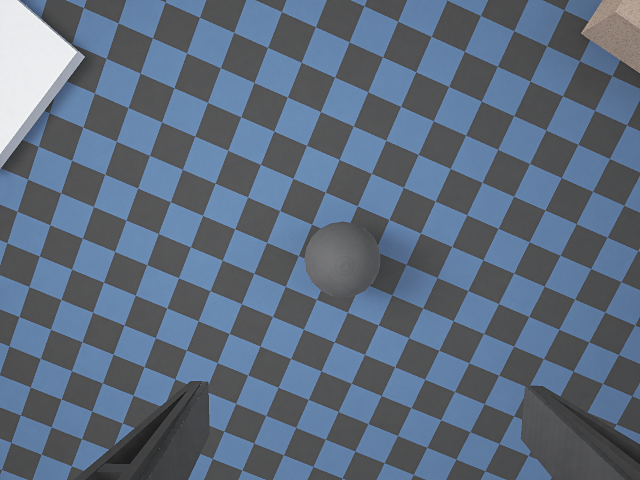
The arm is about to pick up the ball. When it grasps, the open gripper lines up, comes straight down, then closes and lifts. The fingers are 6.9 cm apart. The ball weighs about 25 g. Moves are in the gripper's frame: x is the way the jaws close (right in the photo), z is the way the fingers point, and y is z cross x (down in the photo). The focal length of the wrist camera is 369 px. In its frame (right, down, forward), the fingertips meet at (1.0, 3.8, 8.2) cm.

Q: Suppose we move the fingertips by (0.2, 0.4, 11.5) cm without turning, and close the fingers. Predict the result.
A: It slips out of the fingers as they lift.

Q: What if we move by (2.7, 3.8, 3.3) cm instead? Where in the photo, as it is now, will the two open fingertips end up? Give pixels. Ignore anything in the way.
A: (327, 460) and (541, 463)

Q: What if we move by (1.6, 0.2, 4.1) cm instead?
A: (295, 345) and (504, 348)

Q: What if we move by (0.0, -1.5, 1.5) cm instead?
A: (225, 319) and (495, 323)

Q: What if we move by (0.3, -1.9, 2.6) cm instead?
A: (247, 294) and (490, 297)

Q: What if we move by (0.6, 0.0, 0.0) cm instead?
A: (237, 408) and (550, 412)

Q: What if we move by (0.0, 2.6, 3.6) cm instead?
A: (245, 420) and (456, 423)
